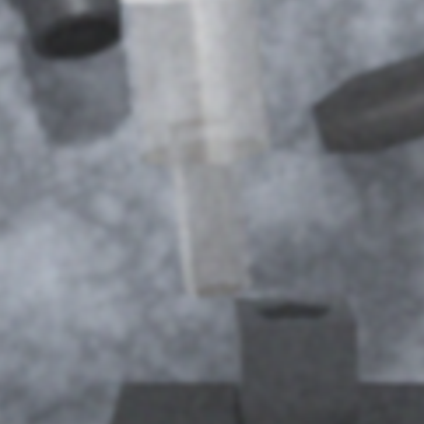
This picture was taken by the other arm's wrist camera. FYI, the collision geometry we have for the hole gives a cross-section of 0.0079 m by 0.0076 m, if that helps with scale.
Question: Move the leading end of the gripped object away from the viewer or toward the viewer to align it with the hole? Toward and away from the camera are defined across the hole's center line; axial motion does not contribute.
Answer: toward
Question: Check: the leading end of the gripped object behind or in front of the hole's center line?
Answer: behind
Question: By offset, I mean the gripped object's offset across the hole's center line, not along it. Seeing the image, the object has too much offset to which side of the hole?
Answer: The left
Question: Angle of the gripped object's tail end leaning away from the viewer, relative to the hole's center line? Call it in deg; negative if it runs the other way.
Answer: -1
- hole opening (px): x=293, y=309
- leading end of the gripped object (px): x=217, y=290
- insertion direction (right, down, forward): [0.02, 0.98, 0.19]
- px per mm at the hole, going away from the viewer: 2.5
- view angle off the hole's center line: 76°
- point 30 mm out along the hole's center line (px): x=285, y=2
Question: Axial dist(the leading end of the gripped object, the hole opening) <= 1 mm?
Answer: yes
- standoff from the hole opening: 0.3 mm
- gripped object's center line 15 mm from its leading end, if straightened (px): x=212, y=144
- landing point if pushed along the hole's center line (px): x=217, y=293
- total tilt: 4°
